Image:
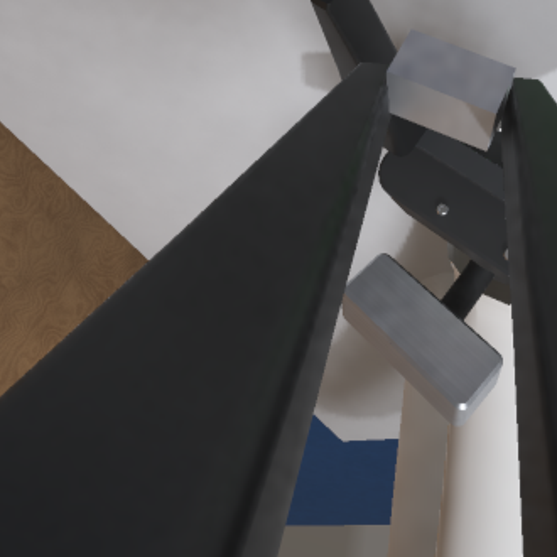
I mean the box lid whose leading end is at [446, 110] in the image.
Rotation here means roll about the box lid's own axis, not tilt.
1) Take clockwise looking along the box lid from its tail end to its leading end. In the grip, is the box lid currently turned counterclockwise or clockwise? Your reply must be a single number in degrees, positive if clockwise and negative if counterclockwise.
18

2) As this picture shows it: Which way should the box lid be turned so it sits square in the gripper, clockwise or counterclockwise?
counterclockwise

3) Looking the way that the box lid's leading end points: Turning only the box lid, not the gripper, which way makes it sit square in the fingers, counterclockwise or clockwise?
counterclockwise
